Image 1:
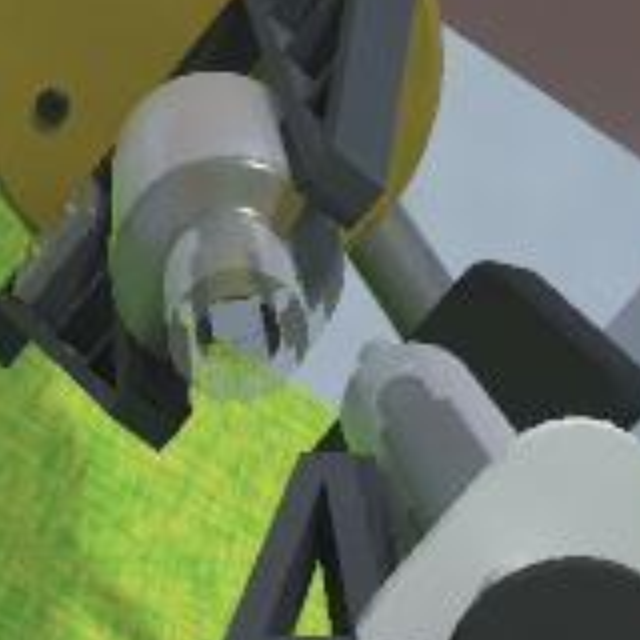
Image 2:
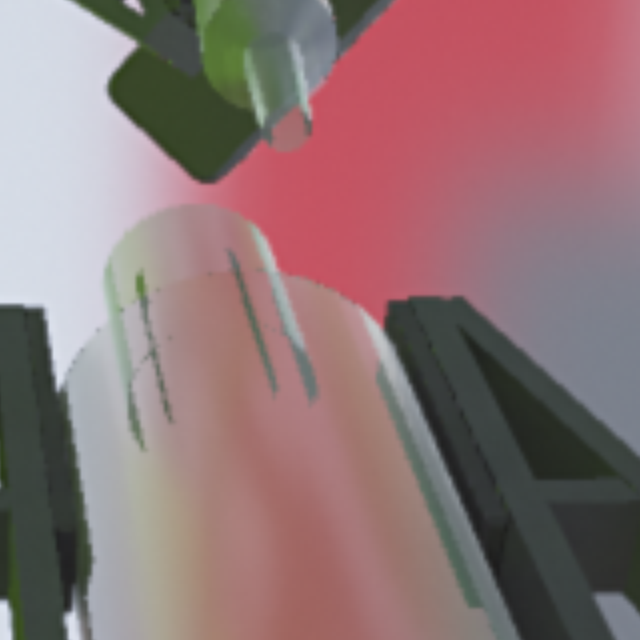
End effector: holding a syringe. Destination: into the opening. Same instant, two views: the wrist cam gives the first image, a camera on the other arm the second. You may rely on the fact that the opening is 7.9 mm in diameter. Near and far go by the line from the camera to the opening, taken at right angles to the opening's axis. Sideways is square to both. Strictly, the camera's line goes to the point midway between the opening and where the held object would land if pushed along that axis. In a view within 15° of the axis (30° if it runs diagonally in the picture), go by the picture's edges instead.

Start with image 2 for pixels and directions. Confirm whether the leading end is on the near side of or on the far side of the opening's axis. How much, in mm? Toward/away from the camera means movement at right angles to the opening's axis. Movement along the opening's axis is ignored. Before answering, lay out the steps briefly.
Leading end at [287, 128], opening at [188, 280]
Gap along the axis ≈ 5.8 mm
Pushed straight in, it lands at [301, 161]
Its miss has a component of 74.1 px to the near side
Scale that way ≈ 11.76 px/mm
Offset = 74.1 / 11.76 = 6.3 mm
=> Near side, 6.3 mm
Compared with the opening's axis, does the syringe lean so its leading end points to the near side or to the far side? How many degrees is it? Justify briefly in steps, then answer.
Leading end at [287, 128]
20 mm back along its center line: [268, 45]
If it were straight, that would be at [245, 30]
The difference has a component of 22.2 px to the far side
At about 10.93 px/mm, that's 22.2 / 10.93 = 2.0 mm
Its back end leans asin(2.0 / 20) = 6° that way, so its leading end points to the near side
=> Near side, 6°
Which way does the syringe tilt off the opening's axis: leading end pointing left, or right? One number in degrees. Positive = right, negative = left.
-4
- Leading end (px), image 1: [378, 358]
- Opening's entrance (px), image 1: [238, 336]
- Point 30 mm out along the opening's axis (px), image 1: [258, 460]
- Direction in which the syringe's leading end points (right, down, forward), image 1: [-0.01, -0.31, 0.95]
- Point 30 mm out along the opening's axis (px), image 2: [143, 118]
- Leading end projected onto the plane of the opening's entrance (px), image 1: [371, 337]
